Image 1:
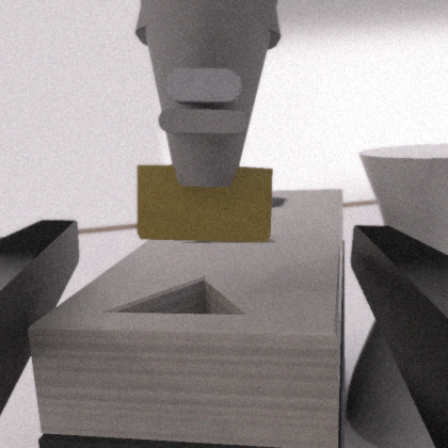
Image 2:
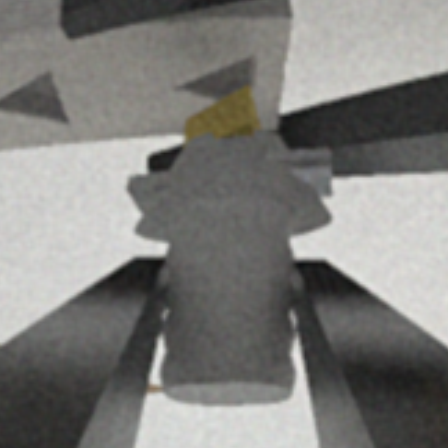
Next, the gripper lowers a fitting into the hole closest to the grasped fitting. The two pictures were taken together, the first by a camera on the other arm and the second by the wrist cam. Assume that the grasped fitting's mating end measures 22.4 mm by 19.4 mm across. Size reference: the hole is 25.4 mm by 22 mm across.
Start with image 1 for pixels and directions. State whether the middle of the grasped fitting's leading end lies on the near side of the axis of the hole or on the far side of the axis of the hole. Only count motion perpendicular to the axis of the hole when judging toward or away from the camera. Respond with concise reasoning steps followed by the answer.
Image 1: leading end at [204, 235], hole at [187, 299]
Image 2: leading end at [232, 112], hole at [228, 86]
Let g be the gap along the axis, d the offset away from image 1's camera, and s the offset to the right in image 1
s ≈ 3.9 mm
In image 1 it looks 11.1 mm out along the axis: 0.95 g + 0.3 d - 0.01 s = 11.1
In image 2 it looks 0.7 mm across the axis (right is positive): -0.98 d - 0.19 s = 0.7
Solving: g = 12.2 mm, d = -1.5 mm
Answer: Near side

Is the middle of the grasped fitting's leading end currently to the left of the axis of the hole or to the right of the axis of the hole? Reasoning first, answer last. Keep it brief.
Leading end at [204, 235], hole at [187, 299]
Gap along the axis ≈ 12.1 mm
Pushed straight in, it lands at [208, 300]
Its miss has a component of 20.9 px right
Scale that way ≈ 5.43 px/mm
Offset = 20.9 / 5.43 = 3.8 mm
Answer: Right

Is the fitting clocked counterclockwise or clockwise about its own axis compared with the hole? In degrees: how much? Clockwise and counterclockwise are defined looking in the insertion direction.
Counterclockwise, 11°

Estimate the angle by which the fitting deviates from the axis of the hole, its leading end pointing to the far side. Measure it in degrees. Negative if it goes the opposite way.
-4

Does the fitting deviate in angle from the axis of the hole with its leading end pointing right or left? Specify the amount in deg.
Left, 5°
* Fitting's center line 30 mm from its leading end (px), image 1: [208, 61]
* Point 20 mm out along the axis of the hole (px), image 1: [180, 192]
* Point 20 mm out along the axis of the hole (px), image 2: [233, 146]
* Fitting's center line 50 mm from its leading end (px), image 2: [229, 289]
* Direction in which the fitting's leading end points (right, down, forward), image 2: [0.01, -0.93, 0.38]
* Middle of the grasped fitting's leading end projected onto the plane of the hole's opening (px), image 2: [229, 77]
